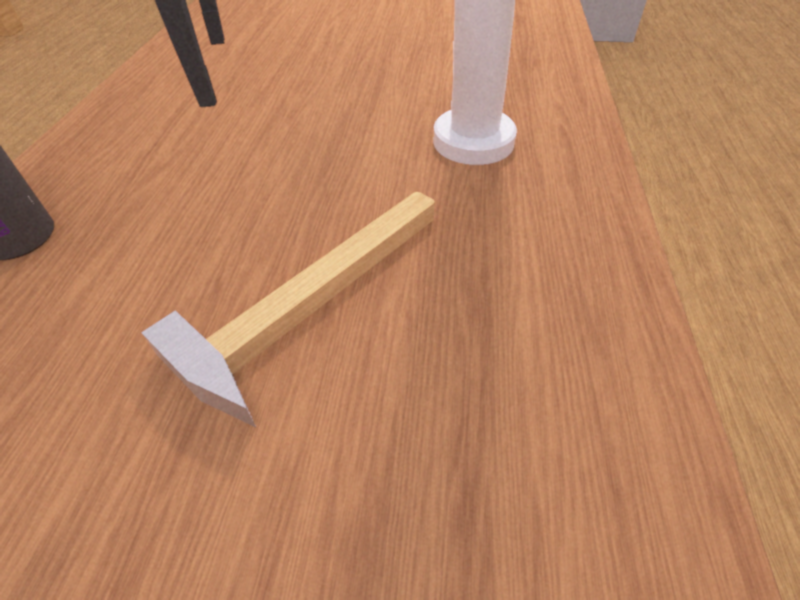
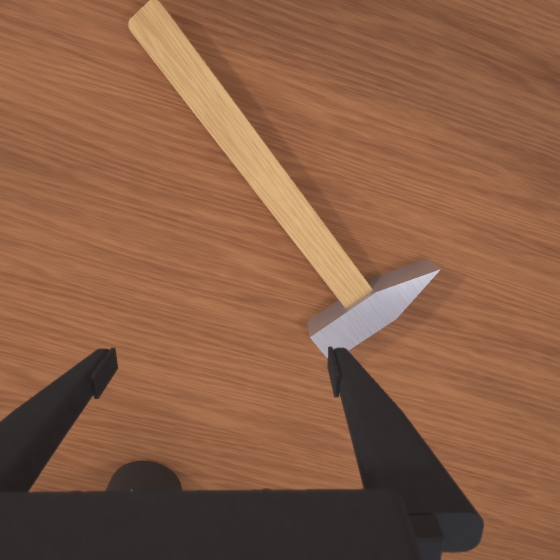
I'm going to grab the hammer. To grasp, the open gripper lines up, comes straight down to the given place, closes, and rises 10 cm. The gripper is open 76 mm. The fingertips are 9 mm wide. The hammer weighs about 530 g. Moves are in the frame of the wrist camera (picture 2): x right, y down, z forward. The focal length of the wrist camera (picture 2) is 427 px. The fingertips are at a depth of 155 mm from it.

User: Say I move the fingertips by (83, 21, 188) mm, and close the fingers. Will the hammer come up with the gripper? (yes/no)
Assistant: no

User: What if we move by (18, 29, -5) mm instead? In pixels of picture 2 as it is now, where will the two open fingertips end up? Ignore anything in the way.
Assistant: (162, 443) and (379, 441)

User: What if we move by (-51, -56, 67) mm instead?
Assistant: (66, 225) and (214, 225)
